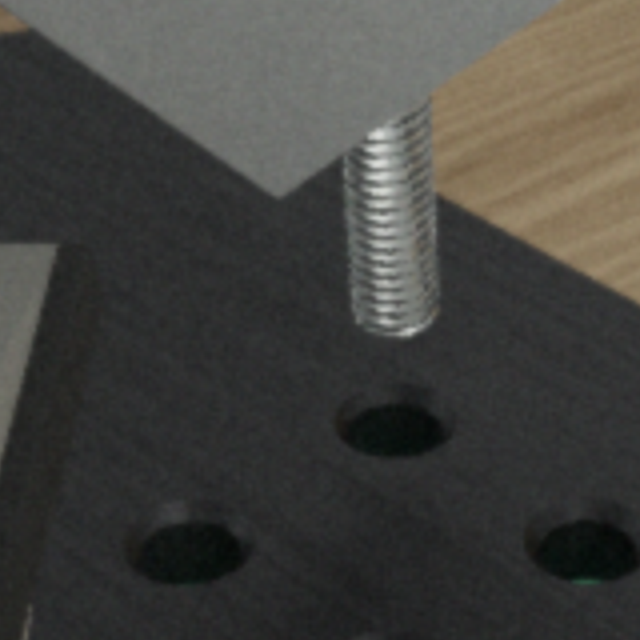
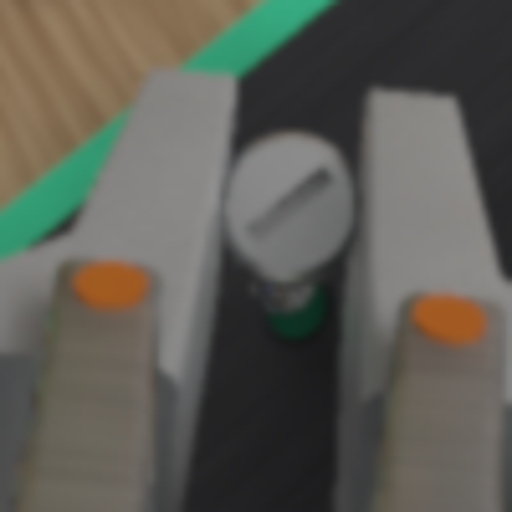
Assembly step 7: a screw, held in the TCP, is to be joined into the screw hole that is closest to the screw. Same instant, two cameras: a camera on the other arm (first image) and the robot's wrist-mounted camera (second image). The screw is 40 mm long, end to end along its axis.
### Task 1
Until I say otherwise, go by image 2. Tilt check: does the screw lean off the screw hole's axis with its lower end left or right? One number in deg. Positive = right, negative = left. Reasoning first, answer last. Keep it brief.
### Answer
Lower end at (282, 283)
30 mm back along its center line: (287, 228)
If it were straight, that would be at (231, 207)
The difference has a component of 55.7 px right
At about 11.62 px/mm, that's 55.7 / 11.62 = 4.8 mm
Its upper end leans asin(4.8 / 30) = 9° that way, so its lower end points left
Answer: -9
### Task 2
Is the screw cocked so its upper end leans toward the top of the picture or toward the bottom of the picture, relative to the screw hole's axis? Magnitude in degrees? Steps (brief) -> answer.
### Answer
Lower end at (282, 283)
30 mm back along its center line: (287, 228)
If it were straight, that would be at (231, 207)
The difference has a component of 20.5 px toward the bottom of the picture
At about 12.09 px/mm, that's 20.5 / 12.09 = 1.7 mm
Its upper end leans asin(1.7 / 30) = 3° that way, so its lower end points toward the top of the picture
Answer: down, 3 deg
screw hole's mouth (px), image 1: (395, 420)
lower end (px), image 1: (395, 310)
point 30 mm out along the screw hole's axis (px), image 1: (398, 46)
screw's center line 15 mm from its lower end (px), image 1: (387, 143)
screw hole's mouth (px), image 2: (293, 302)
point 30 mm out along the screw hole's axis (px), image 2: (248, 234)
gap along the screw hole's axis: 9.5 mm
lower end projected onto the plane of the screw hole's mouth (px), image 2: (294, 302)
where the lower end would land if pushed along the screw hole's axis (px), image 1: (394, 421)
